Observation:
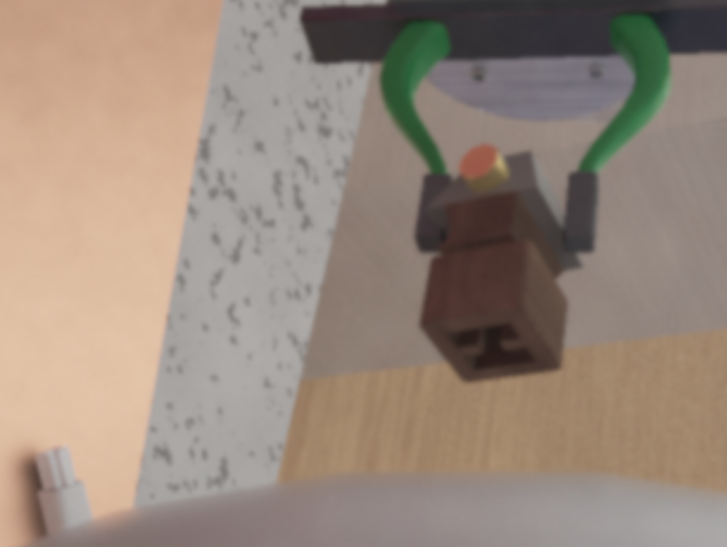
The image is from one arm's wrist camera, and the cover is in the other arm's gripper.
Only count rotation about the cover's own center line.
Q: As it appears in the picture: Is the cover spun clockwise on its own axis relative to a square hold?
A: no
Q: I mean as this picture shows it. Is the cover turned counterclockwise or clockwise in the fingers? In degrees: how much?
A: counterclockwise, 15.7 deg
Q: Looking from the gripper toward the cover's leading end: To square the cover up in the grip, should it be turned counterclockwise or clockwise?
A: counterclockwise
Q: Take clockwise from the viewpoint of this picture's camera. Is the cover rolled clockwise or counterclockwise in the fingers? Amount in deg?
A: counterclockwise, 15.7 deg
